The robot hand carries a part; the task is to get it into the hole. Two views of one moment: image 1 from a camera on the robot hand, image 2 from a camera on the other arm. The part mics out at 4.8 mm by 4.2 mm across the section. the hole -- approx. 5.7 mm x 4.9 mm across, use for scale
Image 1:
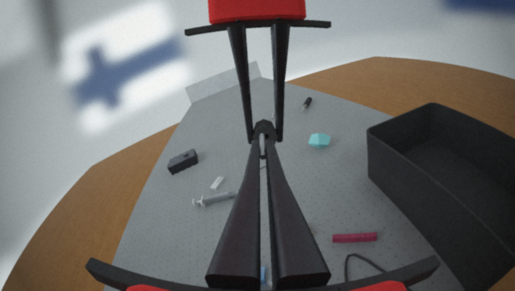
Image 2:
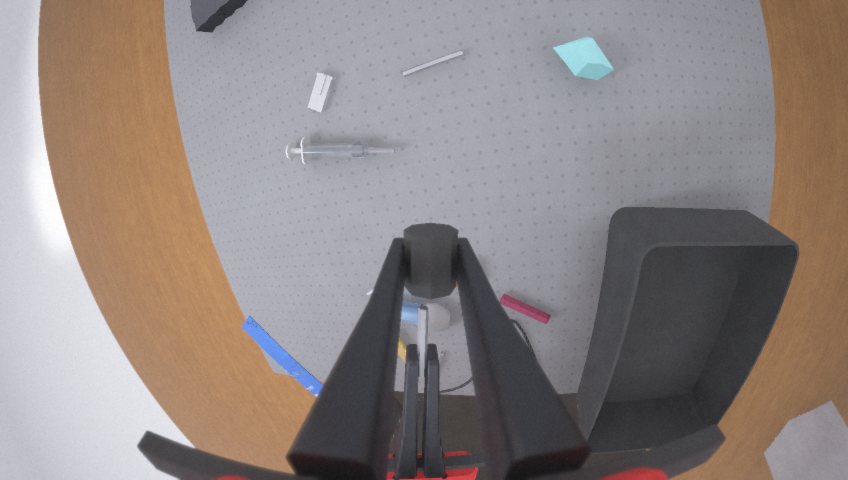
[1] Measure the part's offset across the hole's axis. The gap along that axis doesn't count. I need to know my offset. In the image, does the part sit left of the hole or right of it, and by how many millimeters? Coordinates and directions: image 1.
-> Left of it, 4 mm

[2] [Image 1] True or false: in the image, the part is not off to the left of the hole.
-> False

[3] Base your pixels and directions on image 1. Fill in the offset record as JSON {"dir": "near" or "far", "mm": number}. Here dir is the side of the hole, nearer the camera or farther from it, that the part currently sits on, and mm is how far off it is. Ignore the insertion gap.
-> {"dir": "near", "mm": 4}

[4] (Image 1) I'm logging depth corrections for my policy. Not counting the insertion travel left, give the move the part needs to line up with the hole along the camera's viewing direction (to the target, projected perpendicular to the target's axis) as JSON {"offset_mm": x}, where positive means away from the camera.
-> {"offset_mm": 4}

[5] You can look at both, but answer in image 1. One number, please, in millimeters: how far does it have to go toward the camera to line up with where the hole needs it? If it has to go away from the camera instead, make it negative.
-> -4 mm

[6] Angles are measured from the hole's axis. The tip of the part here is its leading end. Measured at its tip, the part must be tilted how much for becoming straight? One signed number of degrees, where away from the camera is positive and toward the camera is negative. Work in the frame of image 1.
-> +2.7°

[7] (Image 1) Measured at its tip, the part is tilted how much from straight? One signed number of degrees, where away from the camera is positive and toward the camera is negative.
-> -2.7°

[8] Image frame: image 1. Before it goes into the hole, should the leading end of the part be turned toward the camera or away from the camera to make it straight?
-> away
